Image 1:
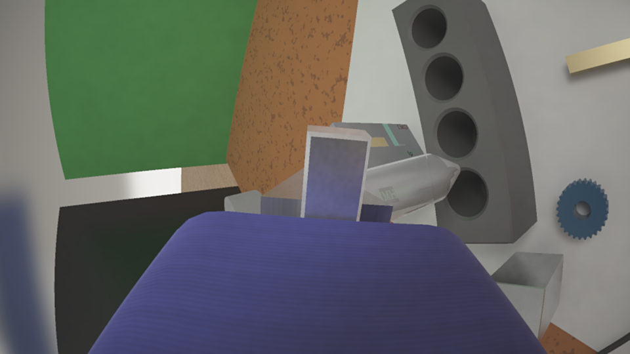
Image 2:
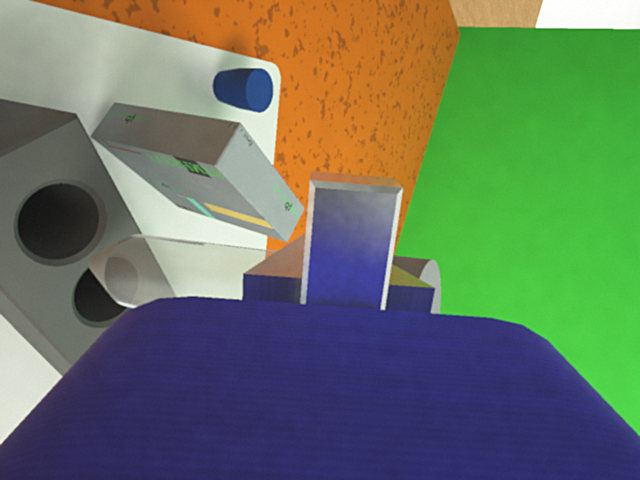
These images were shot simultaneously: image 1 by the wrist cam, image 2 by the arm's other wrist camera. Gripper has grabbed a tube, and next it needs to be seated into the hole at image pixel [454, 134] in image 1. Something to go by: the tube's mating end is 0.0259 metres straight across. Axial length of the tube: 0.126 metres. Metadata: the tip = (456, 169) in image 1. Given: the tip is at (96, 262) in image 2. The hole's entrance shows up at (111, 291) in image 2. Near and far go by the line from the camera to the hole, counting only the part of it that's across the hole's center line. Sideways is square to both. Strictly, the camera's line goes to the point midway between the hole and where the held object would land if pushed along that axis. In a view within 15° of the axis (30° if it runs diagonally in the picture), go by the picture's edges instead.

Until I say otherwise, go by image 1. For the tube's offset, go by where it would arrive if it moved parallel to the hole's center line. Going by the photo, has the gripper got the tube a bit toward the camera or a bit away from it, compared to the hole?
A bit toward the camera, 4 mm.

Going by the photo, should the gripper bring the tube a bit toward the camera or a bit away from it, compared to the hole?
A bit away from the camera, 4 mm.

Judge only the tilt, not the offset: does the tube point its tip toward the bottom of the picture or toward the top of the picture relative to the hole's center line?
up

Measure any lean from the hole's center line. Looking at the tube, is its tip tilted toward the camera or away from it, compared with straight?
toward
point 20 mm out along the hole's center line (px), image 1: (437, 134)
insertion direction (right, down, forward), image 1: [0.83, -0.10, 0.55]
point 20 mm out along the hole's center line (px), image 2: (141, 306)
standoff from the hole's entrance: 8 mm
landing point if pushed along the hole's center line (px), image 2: (83, 256)
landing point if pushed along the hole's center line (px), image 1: (462, 168)

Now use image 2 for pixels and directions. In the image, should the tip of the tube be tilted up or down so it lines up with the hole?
up
